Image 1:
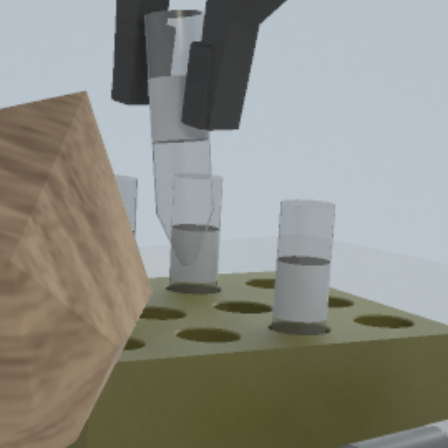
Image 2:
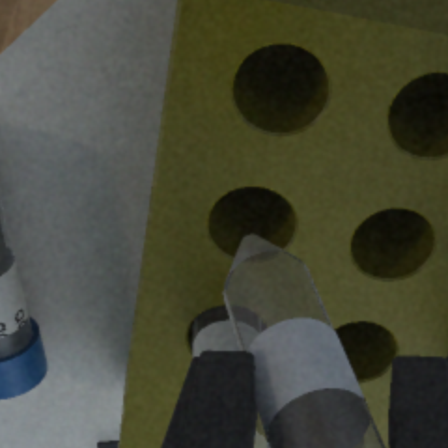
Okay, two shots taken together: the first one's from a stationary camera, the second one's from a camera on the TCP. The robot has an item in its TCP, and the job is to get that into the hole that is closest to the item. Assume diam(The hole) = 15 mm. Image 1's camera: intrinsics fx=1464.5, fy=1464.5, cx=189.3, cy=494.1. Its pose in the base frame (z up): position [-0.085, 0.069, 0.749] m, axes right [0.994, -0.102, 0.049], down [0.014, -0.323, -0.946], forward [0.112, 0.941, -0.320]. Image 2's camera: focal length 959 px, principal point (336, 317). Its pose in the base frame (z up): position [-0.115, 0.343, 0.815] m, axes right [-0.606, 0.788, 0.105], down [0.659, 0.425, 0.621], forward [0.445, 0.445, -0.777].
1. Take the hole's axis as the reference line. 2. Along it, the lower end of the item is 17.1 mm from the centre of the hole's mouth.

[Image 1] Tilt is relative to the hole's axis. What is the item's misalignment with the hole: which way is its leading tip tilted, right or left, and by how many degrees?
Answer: Right, 6.1 degrees
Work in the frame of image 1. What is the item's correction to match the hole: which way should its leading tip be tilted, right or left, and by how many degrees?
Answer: Left, 6.1 degrees
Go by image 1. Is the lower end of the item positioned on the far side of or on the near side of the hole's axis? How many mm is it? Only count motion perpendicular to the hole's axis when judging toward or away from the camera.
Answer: Near side, 5.9 mm
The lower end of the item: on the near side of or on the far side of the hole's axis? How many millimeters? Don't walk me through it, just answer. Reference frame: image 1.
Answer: Near side, 5.9 mm
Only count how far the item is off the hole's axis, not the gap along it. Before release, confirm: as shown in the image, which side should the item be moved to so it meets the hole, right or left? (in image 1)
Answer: Right
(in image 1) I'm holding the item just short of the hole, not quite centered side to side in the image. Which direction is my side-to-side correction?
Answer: Rightward.
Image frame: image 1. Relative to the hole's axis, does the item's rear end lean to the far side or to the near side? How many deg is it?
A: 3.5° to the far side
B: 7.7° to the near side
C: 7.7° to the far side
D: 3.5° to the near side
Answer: C
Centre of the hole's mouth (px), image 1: (208, 334)
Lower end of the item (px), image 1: (187, 264)
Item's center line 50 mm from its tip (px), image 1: (174, 30)
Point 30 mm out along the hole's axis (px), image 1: (215, 203)
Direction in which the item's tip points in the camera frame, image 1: [0.06, 0.98, 0.19]
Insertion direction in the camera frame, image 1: [-0.05, 0.95, 0.32]
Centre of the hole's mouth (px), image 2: (252, 225)
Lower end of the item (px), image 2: (250, 243)
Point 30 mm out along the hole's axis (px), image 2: (259, 337)
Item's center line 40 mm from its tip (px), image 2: (319, 427)
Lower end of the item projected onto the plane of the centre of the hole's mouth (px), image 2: (247, 185)
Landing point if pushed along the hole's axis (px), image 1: (184, 339)
